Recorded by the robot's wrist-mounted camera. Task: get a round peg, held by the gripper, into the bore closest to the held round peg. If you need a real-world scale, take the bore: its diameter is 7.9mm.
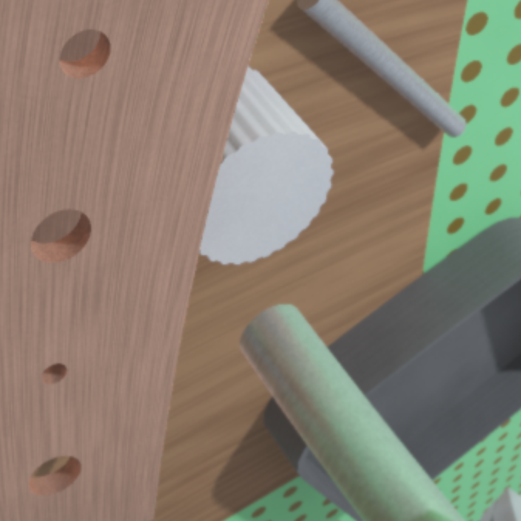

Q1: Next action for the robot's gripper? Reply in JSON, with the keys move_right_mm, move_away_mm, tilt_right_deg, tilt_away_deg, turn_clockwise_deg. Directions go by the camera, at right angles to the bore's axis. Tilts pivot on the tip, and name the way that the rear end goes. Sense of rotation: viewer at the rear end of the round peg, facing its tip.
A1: {"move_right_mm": -0.4, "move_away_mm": 0.2, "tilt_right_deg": 0, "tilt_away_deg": 0, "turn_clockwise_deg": 0}
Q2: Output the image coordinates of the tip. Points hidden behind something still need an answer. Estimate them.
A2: (270, 330)
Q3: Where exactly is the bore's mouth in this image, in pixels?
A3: (85, 54)
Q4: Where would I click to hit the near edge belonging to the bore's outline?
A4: (73, 35)
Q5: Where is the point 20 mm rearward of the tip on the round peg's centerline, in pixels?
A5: (384, 484)
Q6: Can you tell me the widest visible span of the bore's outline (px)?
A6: 56 px
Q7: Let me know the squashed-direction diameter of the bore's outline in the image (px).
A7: 43 px
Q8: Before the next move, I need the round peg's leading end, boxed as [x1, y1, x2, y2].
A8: [239, 304, 299, 356]
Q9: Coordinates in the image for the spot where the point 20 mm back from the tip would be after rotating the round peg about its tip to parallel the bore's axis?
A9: (384, 484)
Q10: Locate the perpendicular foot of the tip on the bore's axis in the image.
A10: (267, 333)
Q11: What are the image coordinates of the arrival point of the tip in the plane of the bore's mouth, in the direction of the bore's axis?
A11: (87, 51)
